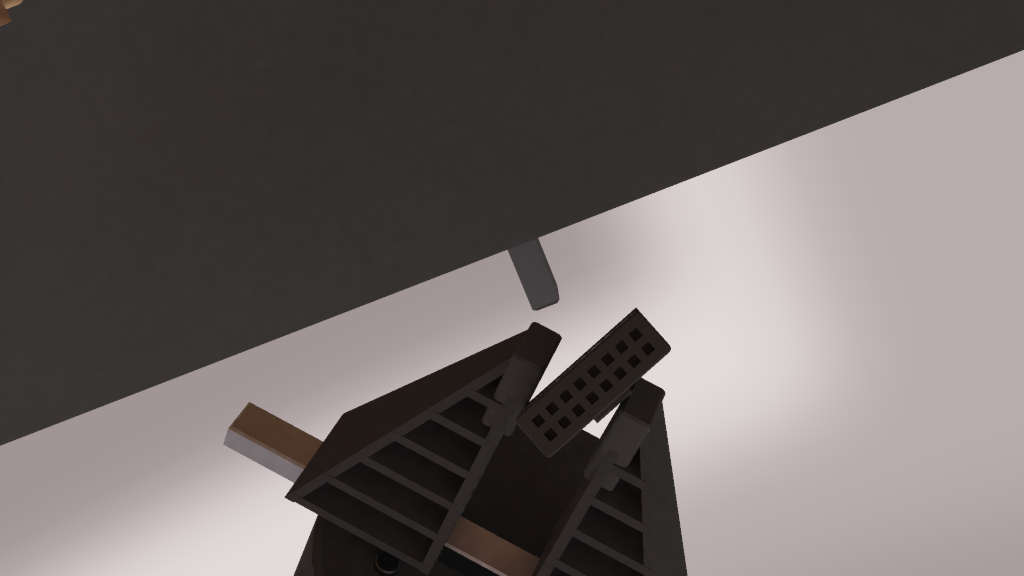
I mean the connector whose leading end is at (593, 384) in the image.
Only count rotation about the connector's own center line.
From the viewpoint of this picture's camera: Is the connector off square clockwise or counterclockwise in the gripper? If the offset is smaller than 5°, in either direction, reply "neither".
Clockwise

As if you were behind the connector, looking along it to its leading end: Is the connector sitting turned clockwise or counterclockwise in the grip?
Counterclockwise

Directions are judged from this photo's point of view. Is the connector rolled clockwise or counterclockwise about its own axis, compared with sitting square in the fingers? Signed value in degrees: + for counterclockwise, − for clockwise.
-21
